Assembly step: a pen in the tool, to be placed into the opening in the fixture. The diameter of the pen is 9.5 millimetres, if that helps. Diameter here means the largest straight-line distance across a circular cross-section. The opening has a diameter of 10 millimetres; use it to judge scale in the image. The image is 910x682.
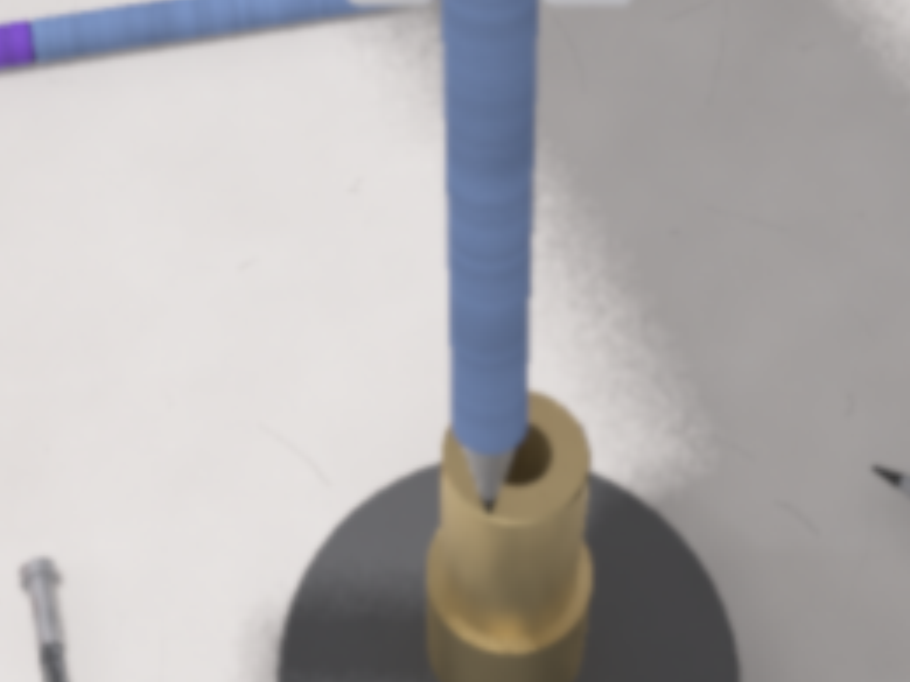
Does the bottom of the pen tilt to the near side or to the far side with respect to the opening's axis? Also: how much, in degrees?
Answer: Near side, 2°
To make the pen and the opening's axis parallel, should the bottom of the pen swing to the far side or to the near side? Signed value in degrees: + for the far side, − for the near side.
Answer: 2
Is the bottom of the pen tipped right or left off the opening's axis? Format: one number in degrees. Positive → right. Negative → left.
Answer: 1
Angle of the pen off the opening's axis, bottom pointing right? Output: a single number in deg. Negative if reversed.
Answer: 1
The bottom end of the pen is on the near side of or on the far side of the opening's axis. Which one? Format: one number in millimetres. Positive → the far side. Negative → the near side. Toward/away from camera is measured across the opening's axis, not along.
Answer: -8.8
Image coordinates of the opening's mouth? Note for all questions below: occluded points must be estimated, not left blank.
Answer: [515, 452]
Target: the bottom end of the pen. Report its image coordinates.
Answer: [488, 511]
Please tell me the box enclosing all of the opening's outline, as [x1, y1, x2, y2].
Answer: [479, 419, 552, 486]
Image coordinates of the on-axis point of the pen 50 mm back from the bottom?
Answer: [489, 271]
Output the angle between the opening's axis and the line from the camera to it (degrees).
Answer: 31°
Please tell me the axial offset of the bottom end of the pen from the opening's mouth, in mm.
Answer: 0.2 mm
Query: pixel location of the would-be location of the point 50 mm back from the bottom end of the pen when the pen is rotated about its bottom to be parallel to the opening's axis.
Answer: [498, 281]
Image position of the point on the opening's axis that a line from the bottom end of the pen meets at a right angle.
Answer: [515, 452]
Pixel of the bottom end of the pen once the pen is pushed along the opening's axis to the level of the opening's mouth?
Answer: [488, 512]
